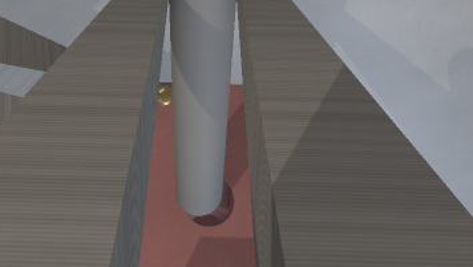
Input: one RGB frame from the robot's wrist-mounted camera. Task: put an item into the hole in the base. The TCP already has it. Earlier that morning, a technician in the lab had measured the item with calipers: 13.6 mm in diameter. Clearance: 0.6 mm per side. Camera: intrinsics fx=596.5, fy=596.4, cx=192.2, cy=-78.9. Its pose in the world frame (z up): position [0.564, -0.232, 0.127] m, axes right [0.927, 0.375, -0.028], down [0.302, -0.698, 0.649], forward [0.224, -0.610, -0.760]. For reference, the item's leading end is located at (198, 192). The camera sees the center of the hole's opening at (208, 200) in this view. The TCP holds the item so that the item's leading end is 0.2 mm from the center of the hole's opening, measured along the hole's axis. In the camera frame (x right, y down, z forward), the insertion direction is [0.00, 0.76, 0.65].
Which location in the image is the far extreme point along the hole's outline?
(209, 175)
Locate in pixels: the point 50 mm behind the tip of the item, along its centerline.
(200, 93)
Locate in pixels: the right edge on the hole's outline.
(234, 201)
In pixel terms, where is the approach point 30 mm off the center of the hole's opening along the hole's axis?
(210, 146)
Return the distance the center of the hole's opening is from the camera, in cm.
19.0 cm
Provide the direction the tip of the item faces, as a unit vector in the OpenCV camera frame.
[0.00, 0.76, 0.65]
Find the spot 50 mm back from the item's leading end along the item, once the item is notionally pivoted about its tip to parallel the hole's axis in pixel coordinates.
(200, 93)
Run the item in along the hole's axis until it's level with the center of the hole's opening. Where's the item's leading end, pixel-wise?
(198, 192)
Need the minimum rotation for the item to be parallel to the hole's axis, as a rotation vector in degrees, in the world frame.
[0, 0, 0]
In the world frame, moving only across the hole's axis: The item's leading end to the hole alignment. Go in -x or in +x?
+x
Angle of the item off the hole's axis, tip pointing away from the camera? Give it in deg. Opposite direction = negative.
0
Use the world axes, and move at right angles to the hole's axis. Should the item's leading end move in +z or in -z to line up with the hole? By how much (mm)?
+z, 2.2 mm
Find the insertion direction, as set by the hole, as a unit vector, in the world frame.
[0.37, -0.93, 0.00]
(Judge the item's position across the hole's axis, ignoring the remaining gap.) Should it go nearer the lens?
Yes
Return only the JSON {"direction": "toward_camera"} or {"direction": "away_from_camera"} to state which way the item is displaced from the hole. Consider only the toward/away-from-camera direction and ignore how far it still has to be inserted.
{"direction": "away_from_camera"}
